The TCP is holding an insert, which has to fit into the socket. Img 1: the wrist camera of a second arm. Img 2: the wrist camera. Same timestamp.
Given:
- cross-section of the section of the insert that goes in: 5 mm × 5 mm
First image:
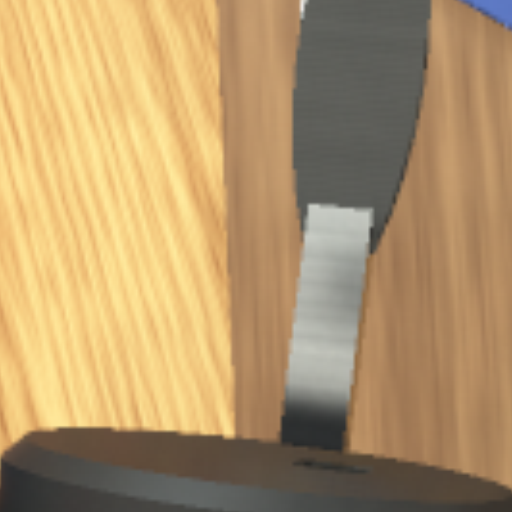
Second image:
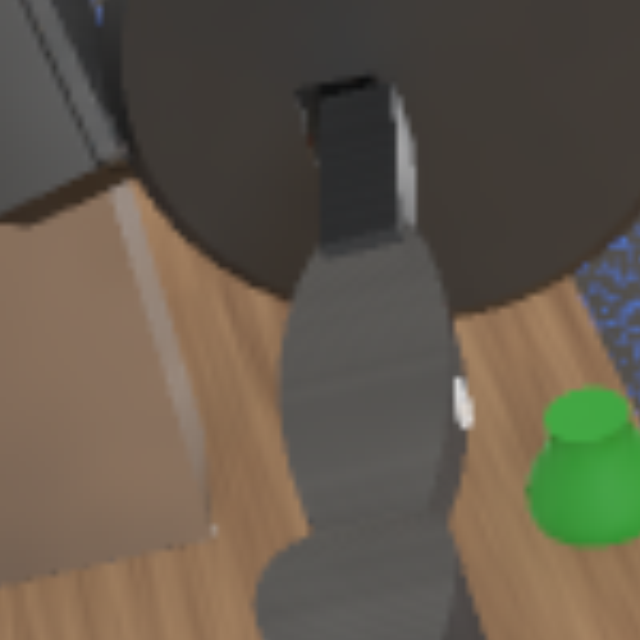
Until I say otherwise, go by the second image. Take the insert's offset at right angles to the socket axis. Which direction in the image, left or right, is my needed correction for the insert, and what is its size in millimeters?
Left, 1 mm

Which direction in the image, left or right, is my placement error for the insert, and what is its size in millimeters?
Right, 1 mm

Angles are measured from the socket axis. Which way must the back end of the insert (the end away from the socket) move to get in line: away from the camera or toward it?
Toward it

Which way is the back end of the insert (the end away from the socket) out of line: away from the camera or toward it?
Away from the camera
